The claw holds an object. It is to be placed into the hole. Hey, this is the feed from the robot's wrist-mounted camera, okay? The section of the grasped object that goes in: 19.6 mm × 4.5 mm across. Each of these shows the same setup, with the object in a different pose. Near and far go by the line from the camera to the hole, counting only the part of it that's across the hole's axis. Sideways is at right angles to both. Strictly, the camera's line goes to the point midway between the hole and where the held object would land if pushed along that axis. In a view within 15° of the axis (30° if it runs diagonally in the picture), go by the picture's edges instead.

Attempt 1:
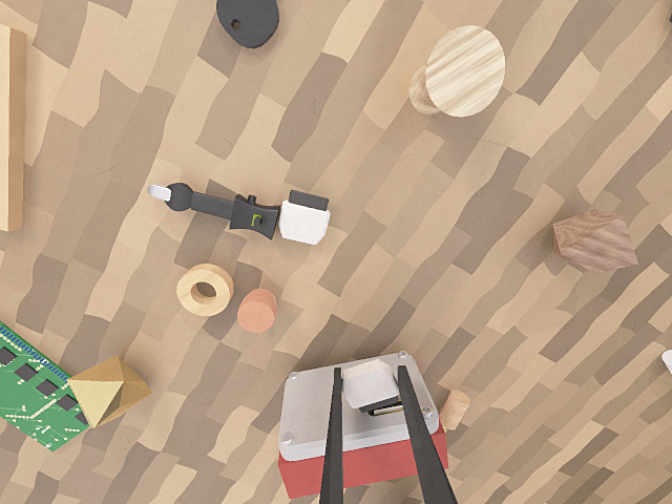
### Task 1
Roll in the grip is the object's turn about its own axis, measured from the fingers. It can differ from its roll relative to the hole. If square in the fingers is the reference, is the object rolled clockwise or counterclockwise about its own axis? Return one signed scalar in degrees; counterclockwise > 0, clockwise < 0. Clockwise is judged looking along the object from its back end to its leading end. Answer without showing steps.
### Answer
1.5
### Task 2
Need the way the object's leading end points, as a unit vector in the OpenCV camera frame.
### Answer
[0.38, 0.83, 0.40]
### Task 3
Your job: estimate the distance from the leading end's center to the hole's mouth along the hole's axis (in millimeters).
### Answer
3.5 mm

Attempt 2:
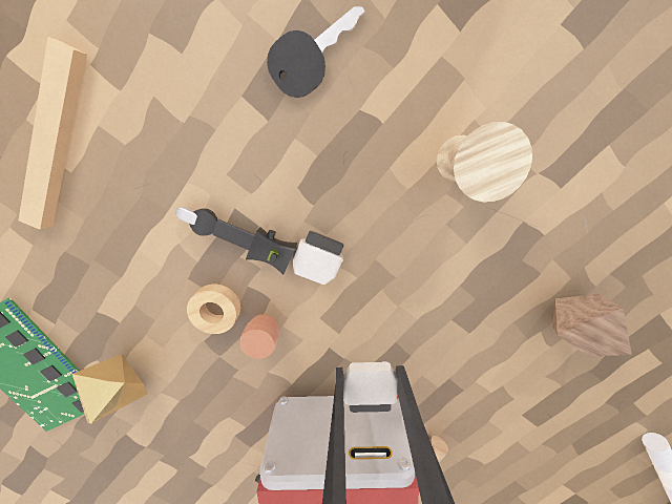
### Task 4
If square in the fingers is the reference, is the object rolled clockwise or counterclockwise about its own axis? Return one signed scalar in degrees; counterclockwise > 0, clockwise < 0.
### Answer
0.0
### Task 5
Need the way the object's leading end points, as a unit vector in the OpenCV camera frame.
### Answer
[0.04, 0.94, 0.33]
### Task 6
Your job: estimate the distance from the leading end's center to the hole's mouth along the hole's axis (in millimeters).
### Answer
28.5 mm

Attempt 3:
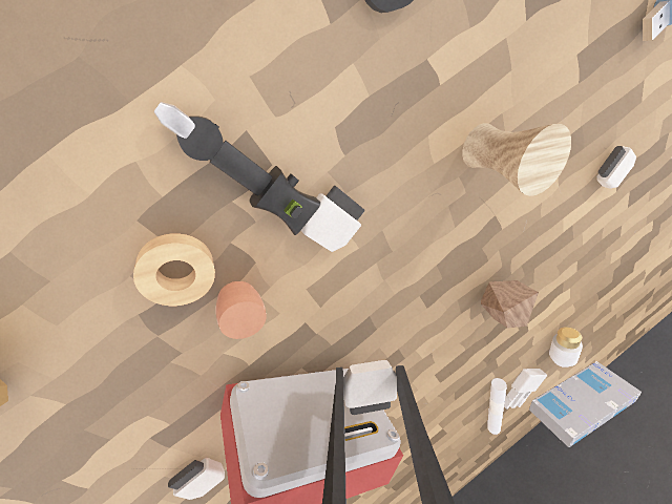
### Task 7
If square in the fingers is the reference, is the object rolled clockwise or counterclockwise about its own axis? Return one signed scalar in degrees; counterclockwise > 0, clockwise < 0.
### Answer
10.7
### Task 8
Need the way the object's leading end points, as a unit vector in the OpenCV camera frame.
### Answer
[0.04, 0.94, 0.33]
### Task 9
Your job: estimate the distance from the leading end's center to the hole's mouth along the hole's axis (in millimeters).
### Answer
12.9 mm

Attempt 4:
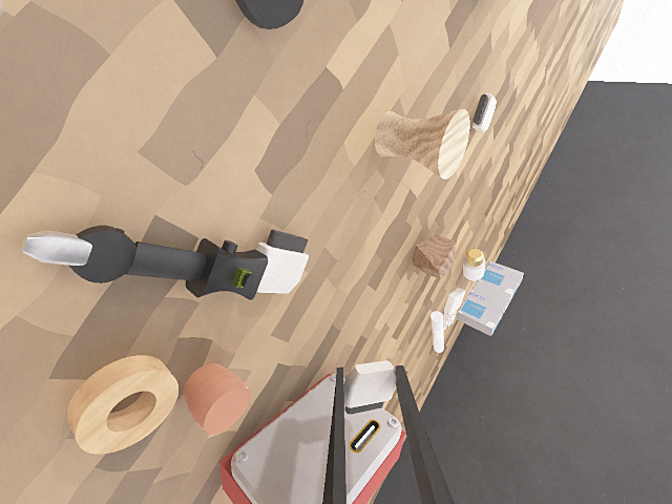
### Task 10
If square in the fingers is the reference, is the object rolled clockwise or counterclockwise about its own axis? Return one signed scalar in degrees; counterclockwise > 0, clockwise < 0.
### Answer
21.9
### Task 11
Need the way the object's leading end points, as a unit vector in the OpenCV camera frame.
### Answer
[-0.17, 0.92, 0.34]
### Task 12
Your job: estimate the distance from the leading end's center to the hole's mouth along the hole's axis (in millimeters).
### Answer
21.7 mm

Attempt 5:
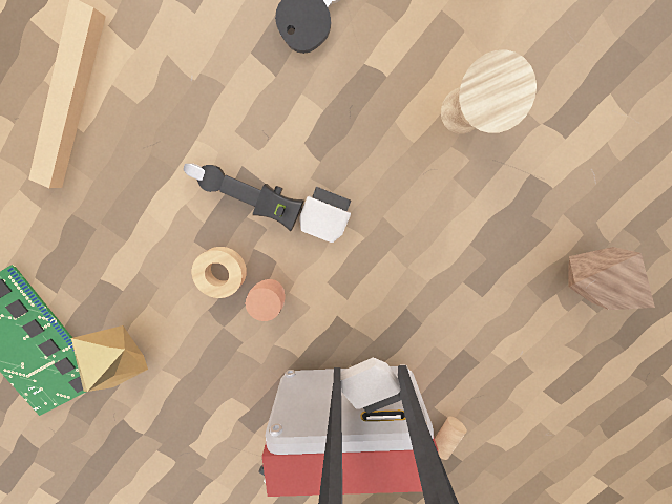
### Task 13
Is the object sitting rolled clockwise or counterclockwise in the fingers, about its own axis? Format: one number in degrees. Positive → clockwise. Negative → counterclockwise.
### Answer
4.1
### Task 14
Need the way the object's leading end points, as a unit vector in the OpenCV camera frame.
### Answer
[0.54, 0.79, 0.30]
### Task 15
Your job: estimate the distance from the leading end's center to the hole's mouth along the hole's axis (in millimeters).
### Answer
4.8 mm

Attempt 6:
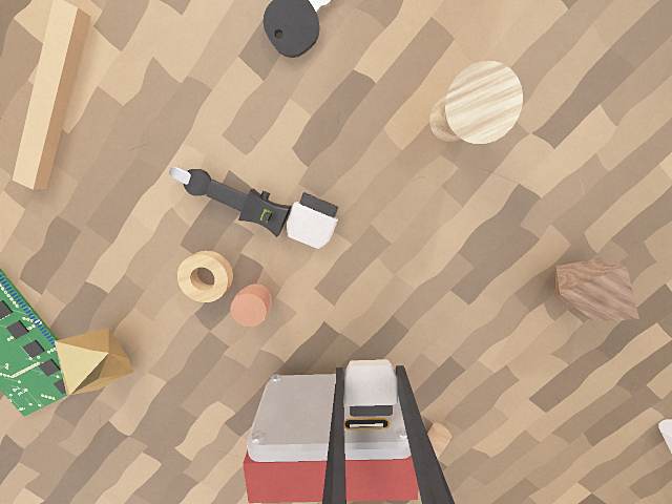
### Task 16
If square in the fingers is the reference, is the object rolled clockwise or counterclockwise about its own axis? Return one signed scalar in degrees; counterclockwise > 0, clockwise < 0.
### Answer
0.0
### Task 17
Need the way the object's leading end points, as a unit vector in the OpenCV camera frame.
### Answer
[0.04, 1.00, 0.09]
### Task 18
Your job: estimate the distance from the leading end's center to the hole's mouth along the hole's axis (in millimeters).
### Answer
6.8 mm

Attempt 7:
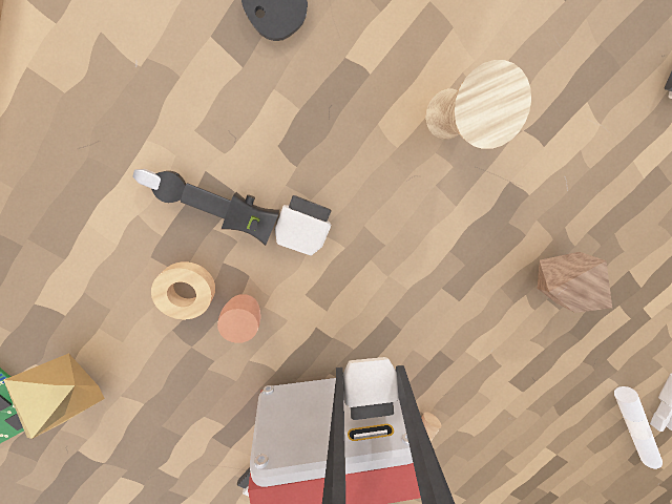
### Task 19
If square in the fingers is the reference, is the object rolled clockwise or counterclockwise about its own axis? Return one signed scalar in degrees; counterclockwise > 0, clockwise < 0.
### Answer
10.7
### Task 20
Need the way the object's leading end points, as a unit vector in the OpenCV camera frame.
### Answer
[0.06, 0.99, -0.13]
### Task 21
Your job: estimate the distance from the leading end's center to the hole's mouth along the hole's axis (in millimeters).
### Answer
12.0 mm

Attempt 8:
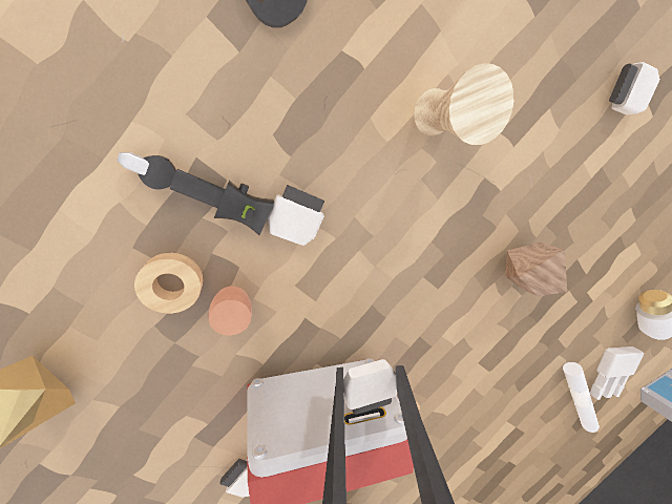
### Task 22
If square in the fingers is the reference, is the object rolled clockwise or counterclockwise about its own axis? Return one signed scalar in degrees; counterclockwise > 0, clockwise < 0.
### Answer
14.4
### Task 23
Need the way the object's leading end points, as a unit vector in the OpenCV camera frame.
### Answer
[0.11, 0.90, 0.43]
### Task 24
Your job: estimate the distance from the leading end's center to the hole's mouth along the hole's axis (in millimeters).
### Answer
5.3 mm
